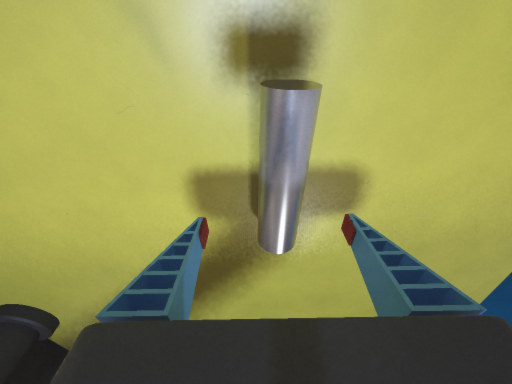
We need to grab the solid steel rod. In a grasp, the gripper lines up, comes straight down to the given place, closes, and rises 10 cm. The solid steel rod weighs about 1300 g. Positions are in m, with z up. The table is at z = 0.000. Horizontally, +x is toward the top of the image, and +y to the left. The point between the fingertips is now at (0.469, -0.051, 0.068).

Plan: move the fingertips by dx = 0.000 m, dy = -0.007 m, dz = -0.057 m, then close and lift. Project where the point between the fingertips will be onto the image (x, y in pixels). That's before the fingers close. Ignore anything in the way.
(277, 175)

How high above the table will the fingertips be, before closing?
0.011 m

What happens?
It's held firmly, and lifts cleanly.

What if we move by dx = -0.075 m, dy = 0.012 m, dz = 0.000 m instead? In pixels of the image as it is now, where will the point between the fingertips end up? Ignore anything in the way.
(256, 286)

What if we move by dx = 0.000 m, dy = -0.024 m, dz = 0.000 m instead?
(312, 222)

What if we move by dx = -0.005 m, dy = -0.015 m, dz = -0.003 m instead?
(296, 225)

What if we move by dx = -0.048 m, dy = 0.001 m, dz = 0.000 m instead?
(270, 267)

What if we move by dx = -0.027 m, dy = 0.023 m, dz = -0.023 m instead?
(242, 227)

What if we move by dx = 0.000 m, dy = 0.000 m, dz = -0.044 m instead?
(270, 184)

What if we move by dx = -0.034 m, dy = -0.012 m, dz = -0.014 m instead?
(286, 241)

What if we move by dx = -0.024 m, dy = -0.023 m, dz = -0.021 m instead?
(300, 226)
